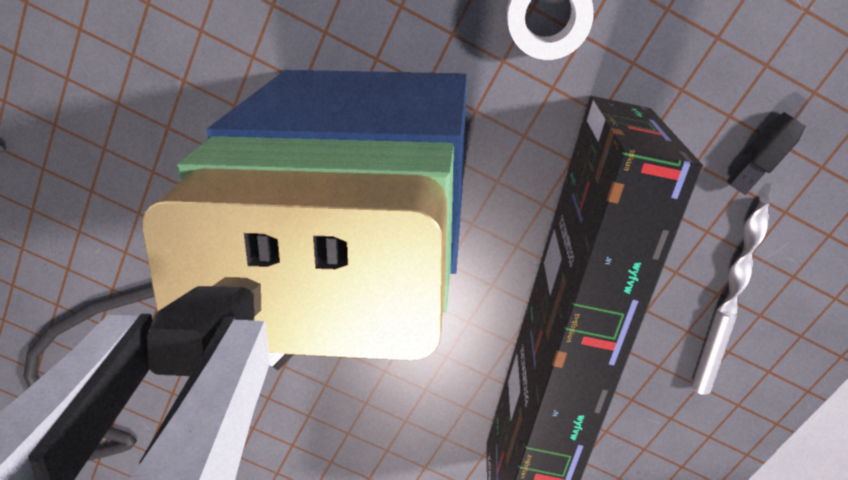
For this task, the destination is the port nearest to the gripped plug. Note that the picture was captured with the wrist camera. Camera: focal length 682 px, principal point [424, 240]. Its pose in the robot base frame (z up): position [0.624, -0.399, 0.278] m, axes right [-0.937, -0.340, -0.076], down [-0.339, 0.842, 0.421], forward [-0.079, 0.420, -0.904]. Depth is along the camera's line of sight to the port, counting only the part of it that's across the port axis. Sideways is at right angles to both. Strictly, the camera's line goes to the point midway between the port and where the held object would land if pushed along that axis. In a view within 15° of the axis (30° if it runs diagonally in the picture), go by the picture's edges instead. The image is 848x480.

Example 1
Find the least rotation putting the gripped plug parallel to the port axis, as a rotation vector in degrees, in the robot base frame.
[-14, -4, 0]
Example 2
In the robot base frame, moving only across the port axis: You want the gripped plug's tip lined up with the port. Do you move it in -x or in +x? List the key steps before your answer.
Move right ≈ -2.1 mm, along [-0.97, 0.25, 0.00]
Move away from the camera ≈ 0.7 mm, along [0.25, 0.97, 0.00]
x: -2.1 × -0.97 + 0.7 × 0.25 = 2.2 mm
Answer: +x
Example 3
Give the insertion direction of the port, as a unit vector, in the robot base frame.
[0.00, 0.00, -1.00]
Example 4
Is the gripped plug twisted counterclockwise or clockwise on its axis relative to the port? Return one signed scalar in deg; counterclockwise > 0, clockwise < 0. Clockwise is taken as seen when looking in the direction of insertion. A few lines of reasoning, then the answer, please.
Across its tip, its midline runs from [243, 277] to [244, 315]
Matched to the port, that would run from [243, 277] to [244, 315]
So it's rolled about 0°
Answer: 0
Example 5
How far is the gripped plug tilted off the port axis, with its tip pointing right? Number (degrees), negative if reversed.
7
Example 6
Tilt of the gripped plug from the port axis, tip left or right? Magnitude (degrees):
Right, 7 degrees
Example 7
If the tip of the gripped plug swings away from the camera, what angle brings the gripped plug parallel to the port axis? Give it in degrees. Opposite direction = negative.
-13
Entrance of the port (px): [262, 250]
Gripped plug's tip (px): [244, 296]
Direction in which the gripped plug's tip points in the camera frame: [0.06, -0.18, 0.98]
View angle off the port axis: 31 degrees
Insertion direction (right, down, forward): [0.08, -0.42, 0.90]
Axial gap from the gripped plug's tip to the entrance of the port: 20.1 mm
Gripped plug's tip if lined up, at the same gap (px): [233, 293]
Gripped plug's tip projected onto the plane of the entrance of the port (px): [271, 253]
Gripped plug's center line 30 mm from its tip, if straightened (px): [186, 386]
